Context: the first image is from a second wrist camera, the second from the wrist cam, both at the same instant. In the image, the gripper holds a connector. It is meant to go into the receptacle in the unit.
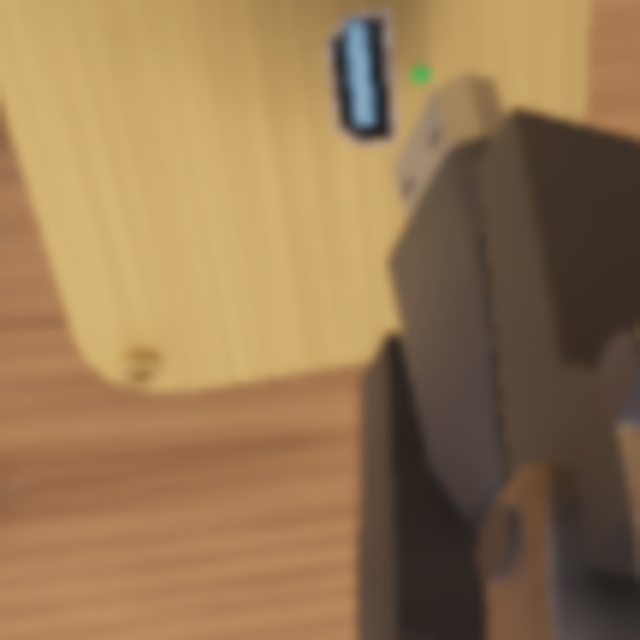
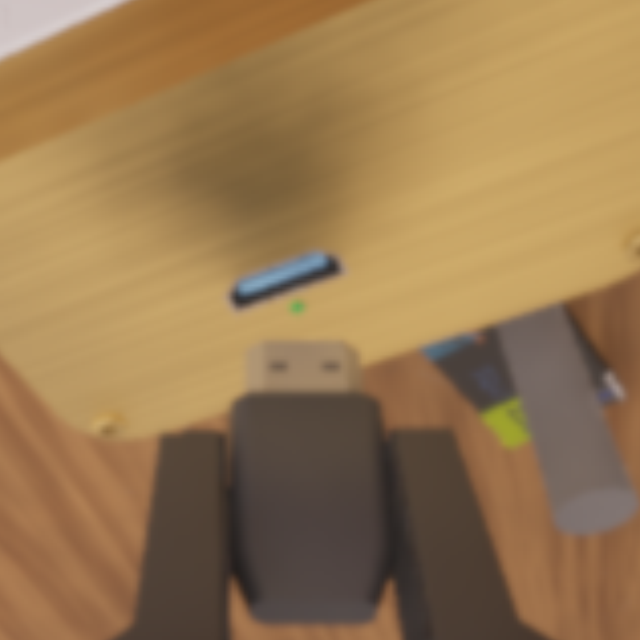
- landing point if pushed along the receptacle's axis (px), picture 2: (295, 306)
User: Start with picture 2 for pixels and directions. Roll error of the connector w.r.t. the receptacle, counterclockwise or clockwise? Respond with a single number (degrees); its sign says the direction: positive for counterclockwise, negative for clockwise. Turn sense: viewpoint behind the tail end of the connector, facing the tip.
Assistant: -24
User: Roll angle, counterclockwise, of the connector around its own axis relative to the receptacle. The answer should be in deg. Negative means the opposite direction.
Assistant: -24
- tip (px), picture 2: (302, 351)
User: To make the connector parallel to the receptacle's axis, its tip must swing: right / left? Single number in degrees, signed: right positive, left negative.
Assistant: -5
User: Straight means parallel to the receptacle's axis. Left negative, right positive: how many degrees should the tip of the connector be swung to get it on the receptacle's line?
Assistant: -5°
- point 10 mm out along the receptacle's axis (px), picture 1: (380, 156)
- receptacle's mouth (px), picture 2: (282, 279)
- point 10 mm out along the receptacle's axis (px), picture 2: (292, 339)
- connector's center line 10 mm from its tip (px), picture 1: (460, 217)
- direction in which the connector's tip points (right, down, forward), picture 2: [0.02, -0.82, 0.58]
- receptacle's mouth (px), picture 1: (361, 82)
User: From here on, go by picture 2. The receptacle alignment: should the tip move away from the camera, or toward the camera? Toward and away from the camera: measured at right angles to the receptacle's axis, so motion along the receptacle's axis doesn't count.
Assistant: toward
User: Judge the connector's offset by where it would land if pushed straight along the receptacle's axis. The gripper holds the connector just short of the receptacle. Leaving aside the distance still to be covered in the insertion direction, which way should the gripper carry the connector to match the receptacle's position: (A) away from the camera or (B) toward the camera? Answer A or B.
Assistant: B
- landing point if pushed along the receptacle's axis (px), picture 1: (419, 75)
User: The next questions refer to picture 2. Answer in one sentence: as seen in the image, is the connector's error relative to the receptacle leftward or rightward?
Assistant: Its error is rightward.
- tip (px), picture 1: (436, 130)
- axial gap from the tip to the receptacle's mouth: 0.008 m
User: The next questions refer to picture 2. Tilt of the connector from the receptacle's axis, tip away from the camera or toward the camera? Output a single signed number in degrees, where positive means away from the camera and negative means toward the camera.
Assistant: -1
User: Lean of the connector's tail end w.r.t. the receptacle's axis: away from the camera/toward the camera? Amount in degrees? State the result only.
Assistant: 1° away
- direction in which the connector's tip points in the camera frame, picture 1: [-0.15, -0.76, 0.64]
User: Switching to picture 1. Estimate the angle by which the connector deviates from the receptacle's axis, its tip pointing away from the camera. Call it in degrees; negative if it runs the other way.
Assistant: -5
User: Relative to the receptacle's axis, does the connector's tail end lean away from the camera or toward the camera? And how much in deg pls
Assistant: 5° away
